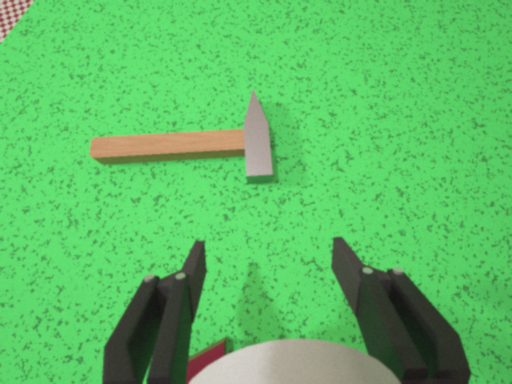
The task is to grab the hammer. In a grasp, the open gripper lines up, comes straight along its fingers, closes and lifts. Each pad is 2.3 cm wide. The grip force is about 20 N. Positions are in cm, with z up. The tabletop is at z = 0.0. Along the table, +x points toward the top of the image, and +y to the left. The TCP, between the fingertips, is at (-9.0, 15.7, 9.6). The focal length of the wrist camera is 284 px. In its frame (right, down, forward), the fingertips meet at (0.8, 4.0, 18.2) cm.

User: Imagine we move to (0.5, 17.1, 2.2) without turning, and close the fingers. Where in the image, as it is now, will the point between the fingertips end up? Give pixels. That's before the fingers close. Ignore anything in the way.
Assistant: (249, 160)

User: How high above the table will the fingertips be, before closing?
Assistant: 2.2 cm

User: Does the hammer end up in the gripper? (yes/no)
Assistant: yes
